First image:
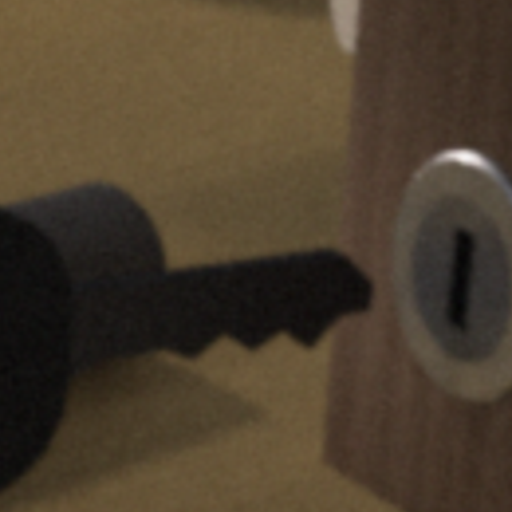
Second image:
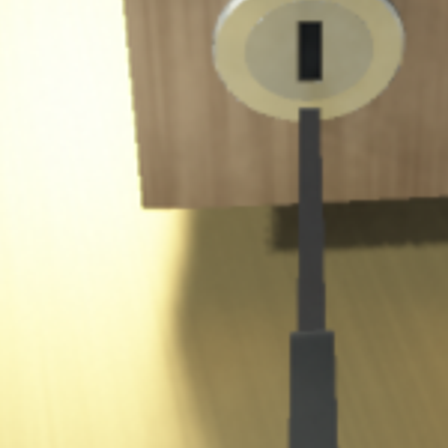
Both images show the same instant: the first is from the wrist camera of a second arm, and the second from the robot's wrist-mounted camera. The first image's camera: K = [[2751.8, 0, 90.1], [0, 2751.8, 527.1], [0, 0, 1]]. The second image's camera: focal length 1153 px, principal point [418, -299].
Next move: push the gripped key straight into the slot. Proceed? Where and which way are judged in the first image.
Yes. It's lined up and straight, so guide it straight in.
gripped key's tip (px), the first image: [365, 293]
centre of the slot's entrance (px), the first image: [461, 279]
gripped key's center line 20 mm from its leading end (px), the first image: [153, 325]
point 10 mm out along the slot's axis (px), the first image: [360, 294]
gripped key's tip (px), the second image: [309, 116]
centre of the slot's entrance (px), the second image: [309, 51]
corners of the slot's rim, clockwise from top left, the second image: [296, 20], [321, 19], [322, 81], [297, 82]
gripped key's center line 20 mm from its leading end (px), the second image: [311, 291]
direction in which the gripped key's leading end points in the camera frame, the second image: [-0.09, -0.42, 0.90]
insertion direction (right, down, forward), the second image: [-0.09, -0.42, 0.90]
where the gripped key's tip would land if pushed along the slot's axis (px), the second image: [308, 51]
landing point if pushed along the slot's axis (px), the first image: [460, 279]
